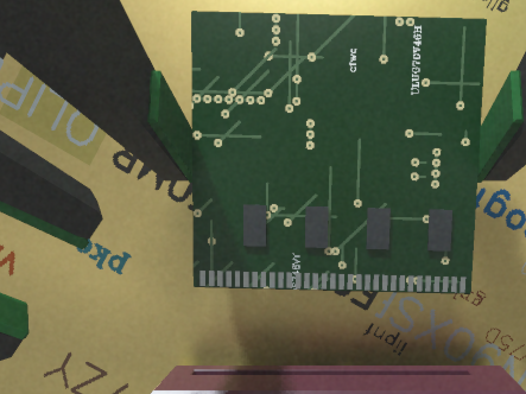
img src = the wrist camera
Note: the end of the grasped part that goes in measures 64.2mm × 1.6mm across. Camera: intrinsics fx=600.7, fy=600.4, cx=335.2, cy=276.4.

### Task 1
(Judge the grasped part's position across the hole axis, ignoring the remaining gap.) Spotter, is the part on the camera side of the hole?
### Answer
Yes
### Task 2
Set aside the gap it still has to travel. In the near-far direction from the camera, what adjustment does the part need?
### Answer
Move it farther from the camera.
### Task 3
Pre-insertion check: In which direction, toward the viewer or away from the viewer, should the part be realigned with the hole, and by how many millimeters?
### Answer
Away from the viewer, 1.8 mm
